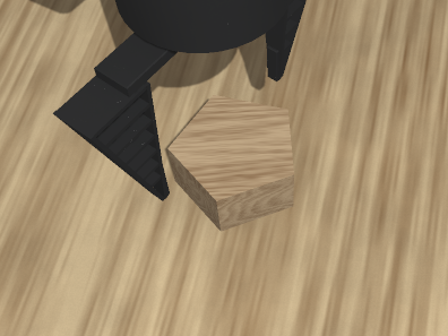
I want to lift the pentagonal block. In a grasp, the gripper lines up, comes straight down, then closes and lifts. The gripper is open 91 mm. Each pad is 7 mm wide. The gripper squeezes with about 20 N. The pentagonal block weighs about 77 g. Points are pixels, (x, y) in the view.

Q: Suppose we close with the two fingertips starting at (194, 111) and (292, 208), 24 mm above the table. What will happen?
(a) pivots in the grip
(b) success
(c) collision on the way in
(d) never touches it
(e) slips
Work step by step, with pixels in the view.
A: Way in: clear.
The fingers overlap it by 11 mm from their tips.
Width at the pads: 69 mm
Once gripped, the pads press on it about 20° from head-on.
Weight: about 77 g
Center of mass: (237, 161), 1 mm horizontally from the middle of where it's gripped
The pads can hold that.
Answer: b
